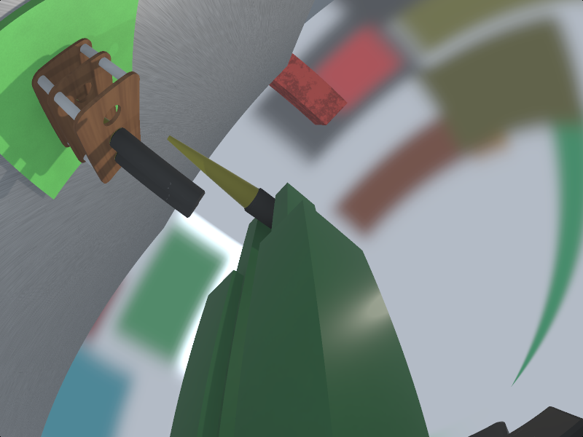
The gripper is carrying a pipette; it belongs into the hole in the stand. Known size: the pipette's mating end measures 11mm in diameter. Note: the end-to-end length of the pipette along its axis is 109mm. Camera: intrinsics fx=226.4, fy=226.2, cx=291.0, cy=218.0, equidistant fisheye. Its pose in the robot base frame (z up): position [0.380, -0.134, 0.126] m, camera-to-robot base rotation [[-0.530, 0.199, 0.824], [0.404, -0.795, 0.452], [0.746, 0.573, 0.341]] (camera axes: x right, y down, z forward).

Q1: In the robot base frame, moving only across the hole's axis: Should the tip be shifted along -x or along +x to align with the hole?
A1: +x
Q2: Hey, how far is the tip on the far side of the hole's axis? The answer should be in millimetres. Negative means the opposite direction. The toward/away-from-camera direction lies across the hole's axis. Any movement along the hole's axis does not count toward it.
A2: -6.3
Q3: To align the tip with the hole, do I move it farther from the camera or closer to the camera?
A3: Farther
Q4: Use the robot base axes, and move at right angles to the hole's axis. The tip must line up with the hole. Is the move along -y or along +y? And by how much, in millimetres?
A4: 4.8 mm -y
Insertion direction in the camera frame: [-0.75, -0.57, -0.34]
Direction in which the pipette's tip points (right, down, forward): [-0.73, -0.55, -0.40]
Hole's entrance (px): (112, 115)
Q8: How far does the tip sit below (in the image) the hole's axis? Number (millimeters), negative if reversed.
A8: -8.0
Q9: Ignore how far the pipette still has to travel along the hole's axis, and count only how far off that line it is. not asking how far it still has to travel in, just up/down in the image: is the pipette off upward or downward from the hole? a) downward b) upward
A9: b
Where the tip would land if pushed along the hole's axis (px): (117, 97)
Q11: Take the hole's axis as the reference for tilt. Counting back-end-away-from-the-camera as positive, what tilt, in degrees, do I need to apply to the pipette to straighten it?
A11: -4 degrees
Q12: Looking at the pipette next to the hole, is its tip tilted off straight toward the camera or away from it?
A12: Its tip is tilted off toward the camera.
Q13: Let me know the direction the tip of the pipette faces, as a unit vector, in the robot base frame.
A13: [-0.05, -0.05, -1.00]
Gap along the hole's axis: 34.9 mm
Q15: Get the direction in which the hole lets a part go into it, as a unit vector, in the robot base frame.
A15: [0.00, 0.00, -1.00]
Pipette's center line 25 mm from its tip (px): (212, 170)
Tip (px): (168, 137)
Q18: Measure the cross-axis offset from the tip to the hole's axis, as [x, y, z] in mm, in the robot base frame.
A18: [9.0, -4.8, 0.0]
